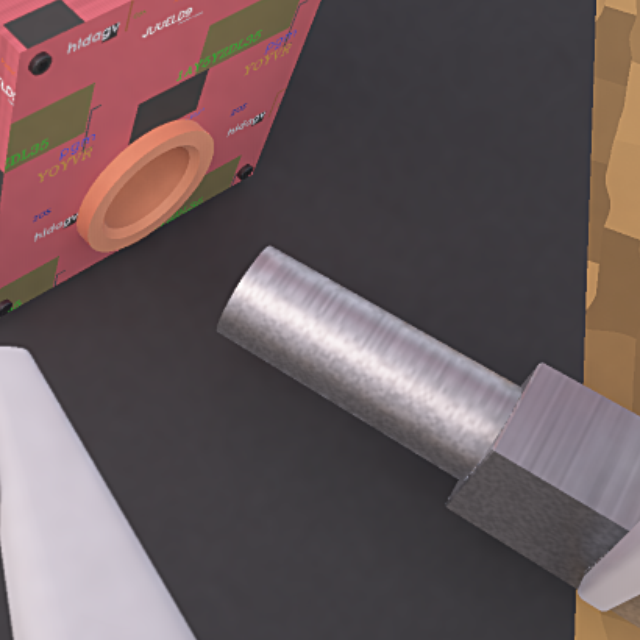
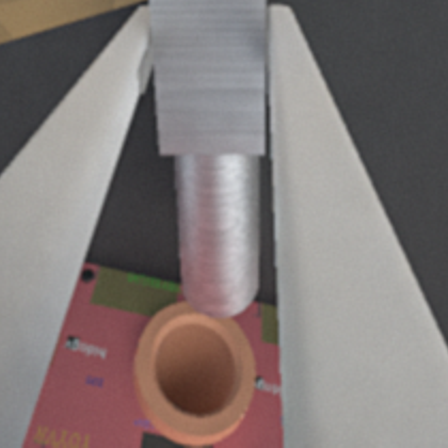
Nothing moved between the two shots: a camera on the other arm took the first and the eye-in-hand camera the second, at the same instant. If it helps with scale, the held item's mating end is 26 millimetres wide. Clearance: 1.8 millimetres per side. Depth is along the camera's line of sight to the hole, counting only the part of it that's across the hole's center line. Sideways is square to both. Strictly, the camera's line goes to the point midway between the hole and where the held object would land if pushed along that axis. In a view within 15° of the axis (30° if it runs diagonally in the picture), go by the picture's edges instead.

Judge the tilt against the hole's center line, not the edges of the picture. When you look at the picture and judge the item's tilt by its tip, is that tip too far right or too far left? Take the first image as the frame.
The tip is too far left.
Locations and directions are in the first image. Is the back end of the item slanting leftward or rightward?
It slants rightward.
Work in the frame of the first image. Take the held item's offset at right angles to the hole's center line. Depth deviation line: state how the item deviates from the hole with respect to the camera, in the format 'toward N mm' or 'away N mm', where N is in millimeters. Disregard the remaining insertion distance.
away 4.1 mm
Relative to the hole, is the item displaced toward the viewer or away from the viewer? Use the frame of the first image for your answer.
Away from the viewer
